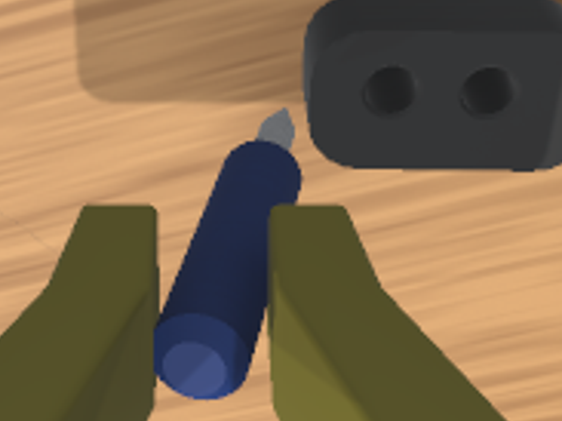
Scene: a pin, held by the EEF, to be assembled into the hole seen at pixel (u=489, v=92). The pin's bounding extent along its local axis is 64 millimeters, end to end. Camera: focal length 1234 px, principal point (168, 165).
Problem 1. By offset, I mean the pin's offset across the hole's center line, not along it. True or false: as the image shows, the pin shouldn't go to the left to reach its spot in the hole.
True

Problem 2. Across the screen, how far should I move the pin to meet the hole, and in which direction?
28.9 mm to the right

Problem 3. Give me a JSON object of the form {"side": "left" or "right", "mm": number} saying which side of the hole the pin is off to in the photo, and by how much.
{"side": "left", "mm": 28.9}

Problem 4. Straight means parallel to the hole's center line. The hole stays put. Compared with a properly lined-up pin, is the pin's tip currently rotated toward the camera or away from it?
The tip is rotated 6° away from the camera.

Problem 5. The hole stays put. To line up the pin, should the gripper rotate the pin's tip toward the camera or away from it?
Rotate the tip 6° toward the camera.

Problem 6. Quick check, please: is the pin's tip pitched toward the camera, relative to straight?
No

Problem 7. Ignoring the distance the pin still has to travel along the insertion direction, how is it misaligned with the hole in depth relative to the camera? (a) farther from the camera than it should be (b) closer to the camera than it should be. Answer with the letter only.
b

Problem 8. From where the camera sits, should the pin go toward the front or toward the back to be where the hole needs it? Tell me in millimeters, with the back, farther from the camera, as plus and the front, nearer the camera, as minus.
+10.3 mm

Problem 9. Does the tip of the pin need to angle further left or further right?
Further left
